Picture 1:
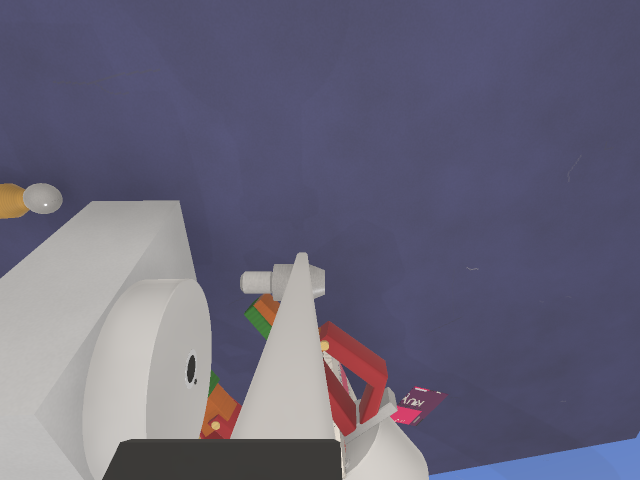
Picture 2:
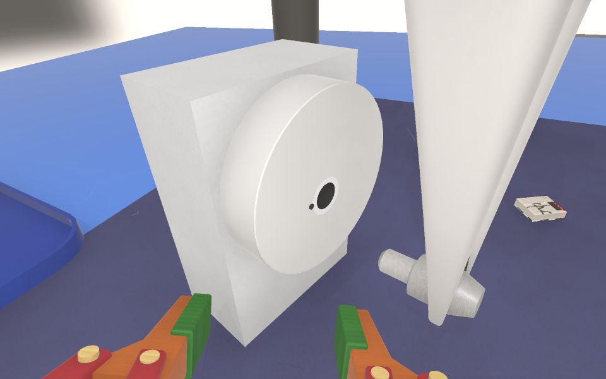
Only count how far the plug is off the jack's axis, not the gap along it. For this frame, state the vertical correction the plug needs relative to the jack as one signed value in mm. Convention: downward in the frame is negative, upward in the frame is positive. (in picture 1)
-32.7 mm
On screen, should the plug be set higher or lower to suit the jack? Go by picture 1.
lower
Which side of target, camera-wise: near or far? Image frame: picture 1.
Far.
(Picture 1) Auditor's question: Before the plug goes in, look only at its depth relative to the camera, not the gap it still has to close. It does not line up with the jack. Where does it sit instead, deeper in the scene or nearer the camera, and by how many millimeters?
Deeper in the scene, 10.4 mm
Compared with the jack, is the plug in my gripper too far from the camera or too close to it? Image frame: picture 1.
It's too far from the camera.
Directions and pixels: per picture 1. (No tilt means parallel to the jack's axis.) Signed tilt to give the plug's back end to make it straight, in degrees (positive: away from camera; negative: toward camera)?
+3°
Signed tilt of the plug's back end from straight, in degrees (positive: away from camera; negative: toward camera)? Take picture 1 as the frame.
-3°
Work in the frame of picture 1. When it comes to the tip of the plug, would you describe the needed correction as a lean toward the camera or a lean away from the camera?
Toward
